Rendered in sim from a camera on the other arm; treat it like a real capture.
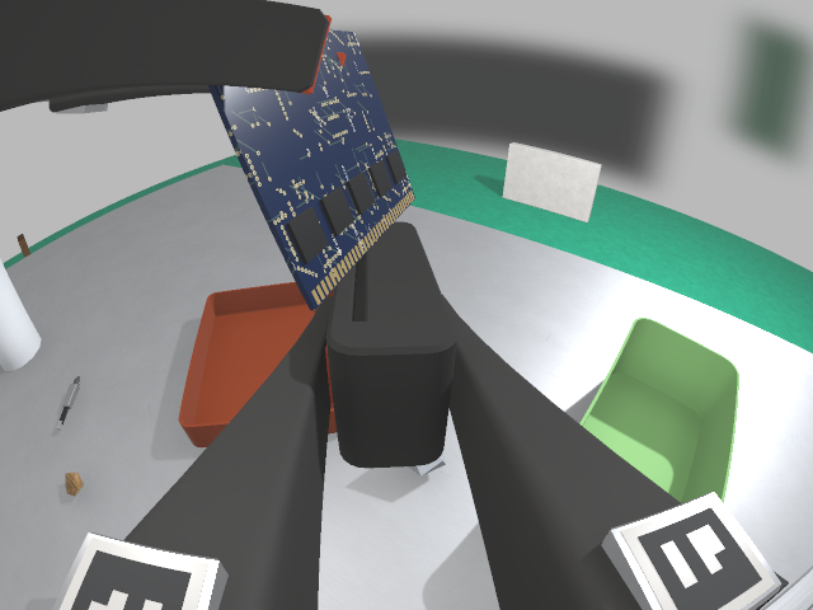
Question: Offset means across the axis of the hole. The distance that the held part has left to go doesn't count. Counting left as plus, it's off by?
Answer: -4.4 mm

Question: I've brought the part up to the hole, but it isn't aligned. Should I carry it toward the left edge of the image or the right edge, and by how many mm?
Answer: The left edge, 4.4 mm

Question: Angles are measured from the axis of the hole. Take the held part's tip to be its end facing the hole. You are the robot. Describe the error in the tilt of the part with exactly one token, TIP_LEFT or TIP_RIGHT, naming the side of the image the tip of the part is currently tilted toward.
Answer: TIP_RIGHT

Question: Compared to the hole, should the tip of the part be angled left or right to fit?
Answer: Left.
